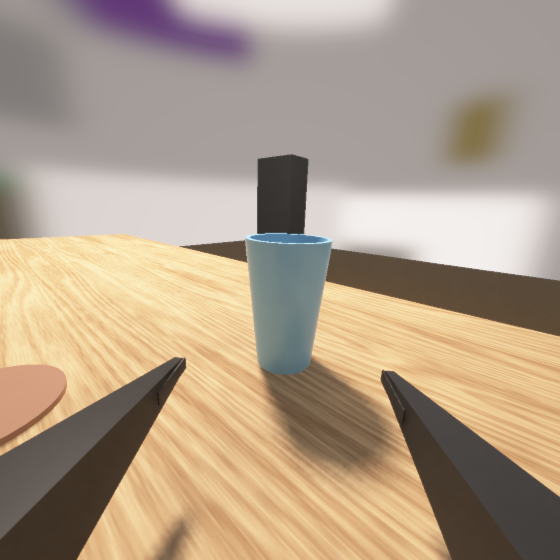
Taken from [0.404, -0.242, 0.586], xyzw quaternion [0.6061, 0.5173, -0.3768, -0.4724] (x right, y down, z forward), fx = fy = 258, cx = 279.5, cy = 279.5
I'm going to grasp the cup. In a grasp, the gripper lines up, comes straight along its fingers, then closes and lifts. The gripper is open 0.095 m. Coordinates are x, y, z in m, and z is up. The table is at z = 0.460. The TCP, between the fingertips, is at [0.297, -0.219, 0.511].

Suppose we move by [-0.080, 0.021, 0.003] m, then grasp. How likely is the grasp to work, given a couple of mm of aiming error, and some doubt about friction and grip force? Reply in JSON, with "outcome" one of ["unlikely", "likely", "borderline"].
{"outcome": "likely"}

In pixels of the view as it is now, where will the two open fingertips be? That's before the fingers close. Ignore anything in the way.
[229, 300] and [349, 306]

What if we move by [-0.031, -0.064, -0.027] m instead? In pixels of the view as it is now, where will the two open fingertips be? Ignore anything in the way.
[85, 379] and [243, 390]

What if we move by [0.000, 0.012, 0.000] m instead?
[211, 360] and [403, 372]

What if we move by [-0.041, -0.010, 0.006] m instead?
[179, 318] and [330, 326]

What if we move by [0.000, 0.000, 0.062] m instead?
[176, 236] and [401, 245]

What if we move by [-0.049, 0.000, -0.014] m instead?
[199, 339] and [337, 347]

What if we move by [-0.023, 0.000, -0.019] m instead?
[194, 368] and [354, 378]

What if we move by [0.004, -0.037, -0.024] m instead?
[106, 417] and [304, 432]

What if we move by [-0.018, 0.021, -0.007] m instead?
[229, 352] and [394, 362]
